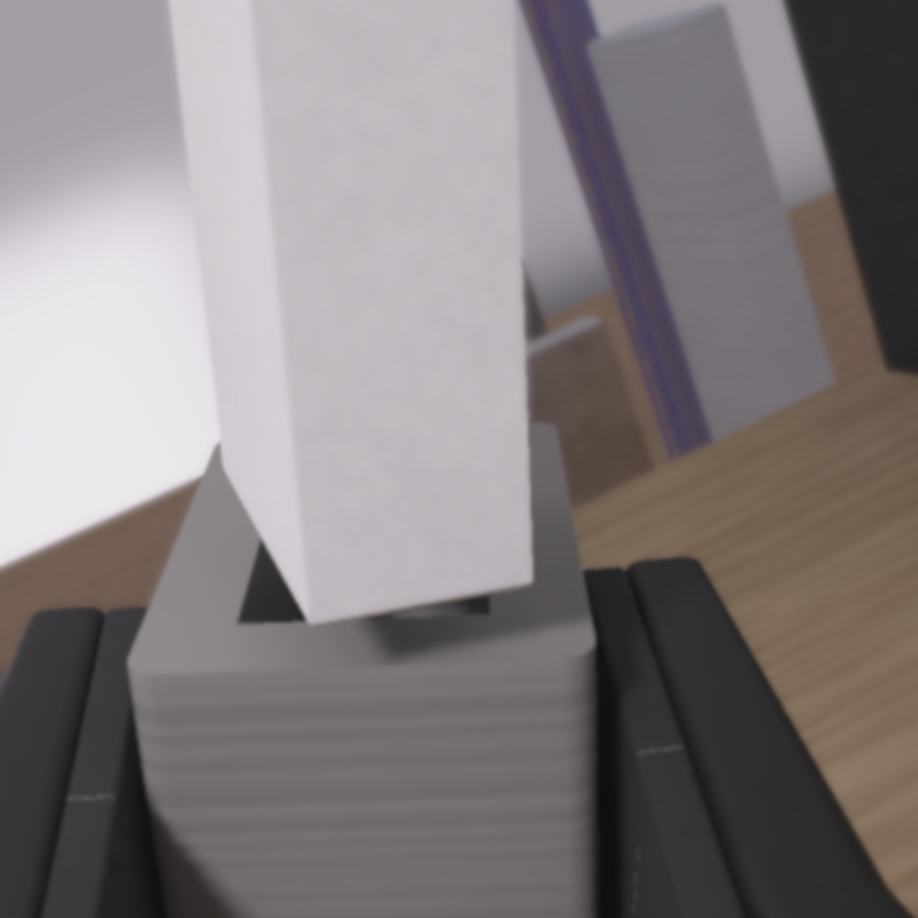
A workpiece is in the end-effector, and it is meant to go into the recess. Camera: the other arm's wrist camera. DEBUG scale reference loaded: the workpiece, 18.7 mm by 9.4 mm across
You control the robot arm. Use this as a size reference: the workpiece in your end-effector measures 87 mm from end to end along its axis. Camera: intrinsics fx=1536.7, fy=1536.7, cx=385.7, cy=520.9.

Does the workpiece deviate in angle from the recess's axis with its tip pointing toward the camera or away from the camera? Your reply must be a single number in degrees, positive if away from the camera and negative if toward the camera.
0
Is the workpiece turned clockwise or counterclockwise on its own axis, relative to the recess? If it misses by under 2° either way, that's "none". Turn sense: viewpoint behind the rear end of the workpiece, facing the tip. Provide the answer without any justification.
counterclockwise
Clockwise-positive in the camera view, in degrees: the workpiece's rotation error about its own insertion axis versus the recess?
-19°
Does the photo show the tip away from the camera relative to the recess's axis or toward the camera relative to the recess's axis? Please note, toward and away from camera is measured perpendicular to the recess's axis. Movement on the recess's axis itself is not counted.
toward
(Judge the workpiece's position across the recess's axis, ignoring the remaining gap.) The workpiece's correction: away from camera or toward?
Away from the camera.
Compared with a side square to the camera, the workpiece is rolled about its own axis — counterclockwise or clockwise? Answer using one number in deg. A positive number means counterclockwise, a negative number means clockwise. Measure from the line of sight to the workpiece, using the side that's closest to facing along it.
+14
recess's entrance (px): (373, 527)
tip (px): (362, 526)
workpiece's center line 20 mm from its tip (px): (326, 77)
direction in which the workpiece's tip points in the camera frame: [0.07, 0.92, 0.39]
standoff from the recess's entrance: 4.0 mm
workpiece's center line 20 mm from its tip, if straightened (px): (326, 77)
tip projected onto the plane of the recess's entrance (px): (368, 603)
